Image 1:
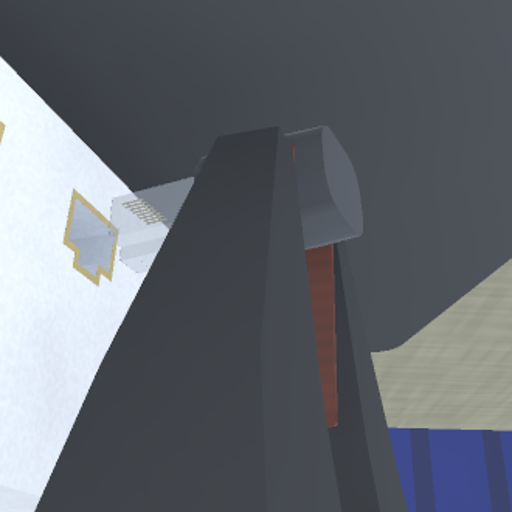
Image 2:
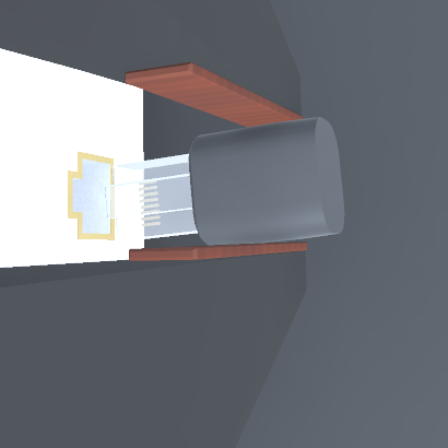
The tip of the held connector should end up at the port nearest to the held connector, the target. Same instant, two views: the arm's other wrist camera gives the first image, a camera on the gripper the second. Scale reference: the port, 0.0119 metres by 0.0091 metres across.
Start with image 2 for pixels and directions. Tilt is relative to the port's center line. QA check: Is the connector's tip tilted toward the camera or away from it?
The tip is tilted 3° toward the camera.

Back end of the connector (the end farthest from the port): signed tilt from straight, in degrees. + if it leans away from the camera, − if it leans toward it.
3°

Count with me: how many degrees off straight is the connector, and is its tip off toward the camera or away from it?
3 degrees, toward the camera.

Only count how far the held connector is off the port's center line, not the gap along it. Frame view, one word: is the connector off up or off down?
down

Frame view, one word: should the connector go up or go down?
up

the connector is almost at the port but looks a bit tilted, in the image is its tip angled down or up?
its tip is angled down.
